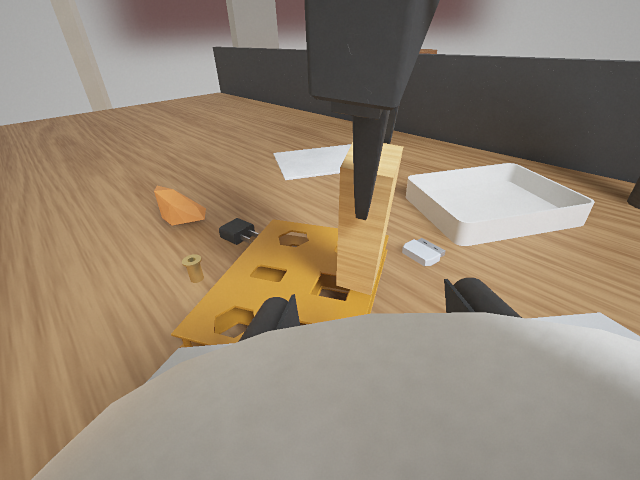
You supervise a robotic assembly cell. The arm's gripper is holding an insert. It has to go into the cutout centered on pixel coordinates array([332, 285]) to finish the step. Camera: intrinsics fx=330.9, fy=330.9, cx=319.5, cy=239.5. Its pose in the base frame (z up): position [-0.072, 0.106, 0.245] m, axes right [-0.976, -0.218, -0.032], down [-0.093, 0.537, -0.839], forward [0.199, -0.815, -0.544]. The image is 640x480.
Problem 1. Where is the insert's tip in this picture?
x=358, y=276

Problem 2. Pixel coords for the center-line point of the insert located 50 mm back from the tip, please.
x=363, y=235

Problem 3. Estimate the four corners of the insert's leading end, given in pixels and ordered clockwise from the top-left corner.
x=346, y=258, x=379, y=267, x=370, y=295, x=336, y=285

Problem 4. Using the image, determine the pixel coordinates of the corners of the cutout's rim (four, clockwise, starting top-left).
x=321, y=271, x=353, y=277, x=345, y=300, x=310, y=293

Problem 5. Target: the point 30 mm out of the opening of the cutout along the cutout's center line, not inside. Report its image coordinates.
x=332, y=254

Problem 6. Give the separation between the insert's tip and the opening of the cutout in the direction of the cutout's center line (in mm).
6 mm

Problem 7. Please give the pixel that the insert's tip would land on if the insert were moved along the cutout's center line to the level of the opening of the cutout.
x=357, y=282

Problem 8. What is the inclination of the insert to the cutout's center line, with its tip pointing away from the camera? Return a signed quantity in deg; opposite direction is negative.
17

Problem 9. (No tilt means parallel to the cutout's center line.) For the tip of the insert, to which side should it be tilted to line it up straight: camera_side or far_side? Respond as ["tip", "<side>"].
["tip", "camera_side"]

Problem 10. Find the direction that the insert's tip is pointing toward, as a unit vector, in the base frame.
[0.07, -0.29, -0.96]

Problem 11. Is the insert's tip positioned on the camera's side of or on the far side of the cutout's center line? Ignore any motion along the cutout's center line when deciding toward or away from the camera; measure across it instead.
Far side

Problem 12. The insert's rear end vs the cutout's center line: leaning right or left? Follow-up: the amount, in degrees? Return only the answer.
Right, 2°

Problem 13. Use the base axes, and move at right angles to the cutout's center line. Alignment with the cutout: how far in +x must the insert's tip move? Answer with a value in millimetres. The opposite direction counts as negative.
20

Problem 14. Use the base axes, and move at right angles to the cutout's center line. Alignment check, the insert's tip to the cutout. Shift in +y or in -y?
+y

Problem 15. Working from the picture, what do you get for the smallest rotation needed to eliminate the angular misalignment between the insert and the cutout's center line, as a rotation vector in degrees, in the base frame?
[17, 4, 0]
